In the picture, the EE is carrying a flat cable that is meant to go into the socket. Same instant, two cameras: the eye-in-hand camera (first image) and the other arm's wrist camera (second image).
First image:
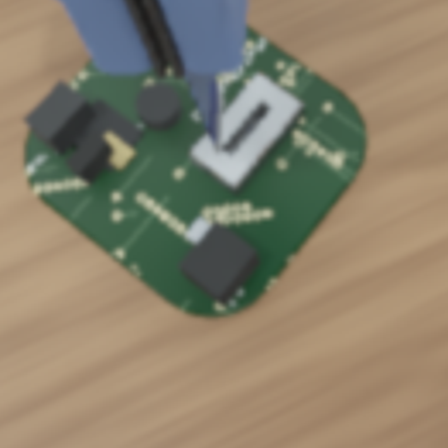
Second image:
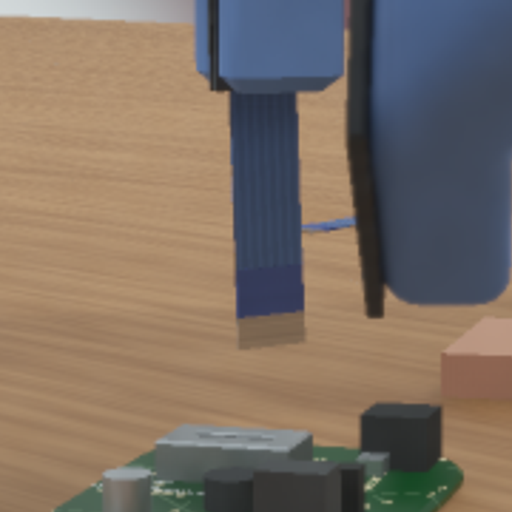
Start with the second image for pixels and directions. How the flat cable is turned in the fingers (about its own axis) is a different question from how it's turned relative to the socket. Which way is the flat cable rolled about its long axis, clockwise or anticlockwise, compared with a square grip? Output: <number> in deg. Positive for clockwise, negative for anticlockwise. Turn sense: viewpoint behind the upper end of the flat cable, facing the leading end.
-1
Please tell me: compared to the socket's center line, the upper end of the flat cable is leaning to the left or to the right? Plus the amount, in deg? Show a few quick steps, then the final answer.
Leading end at [271, 345]
30 mm back along its center line: [263, 104]
If it were straight, that would be at [268, 103]
The difference has a component of 5.3 px to the left
At about 8.27 px/mm, that's 5.3 / 8.27 = 0.6 mm
Its upper end leans asin(0.6 / 30) = 1° that way, so its leading end points to the right
=> 1° left
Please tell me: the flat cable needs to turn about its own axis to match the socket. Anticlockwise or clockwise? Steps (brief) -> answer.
Across its leading end, its midline runs from [238, 349] to [304, 342]
Matched to the socket, that would run from [238, 344] to [305, 347]
So it's rolled about 37° anticlockwise
=> Clockwise
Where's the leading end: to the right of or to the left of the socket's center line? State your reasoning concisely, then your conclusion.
Leading end at [271, 345], socket at [234, 435]
Gap along the axis ≈ 11.5 mm
Pushed straight in, it lands at [272, 436]
Its miss has a component of 38.9 px to the right
Scale that way ≈ 8.07 px/mm
Offset = 38.9 / 8.07 = 4.8 mm
=> Right
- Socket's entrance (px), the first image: [246, 127]
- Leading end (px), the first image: [219, 126]
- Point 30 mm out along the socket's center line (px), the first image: [223, 44]
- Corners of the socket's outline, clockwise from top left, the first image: [261, 100], [271, 107], [231, 155], [221, 148]
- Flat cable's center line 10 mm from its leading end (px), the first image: [208, 97]
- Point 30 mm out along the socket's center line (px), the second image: [230, 196]
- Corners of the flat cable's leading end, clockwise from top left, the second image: [237, 349], [303, 341], [305, 342], [239, 350]
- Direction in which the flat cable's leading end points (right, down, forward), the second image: [0.02, 0.98, 0.18]
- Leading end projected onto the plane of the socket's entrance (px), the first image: [229, 153]
